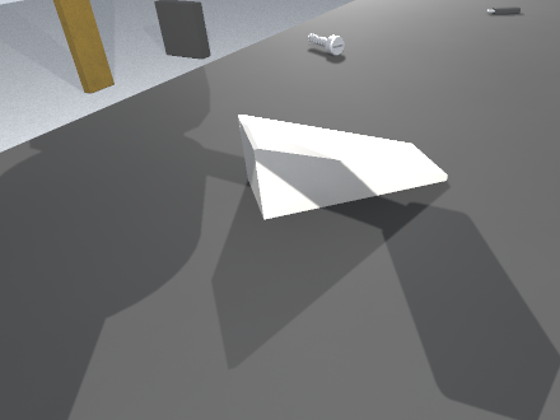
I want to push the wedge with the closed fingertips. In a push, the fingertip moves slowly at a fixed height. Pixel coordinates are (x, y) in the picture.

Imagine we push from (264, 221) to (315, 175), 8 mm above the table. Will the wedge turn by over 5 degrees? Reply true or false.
true
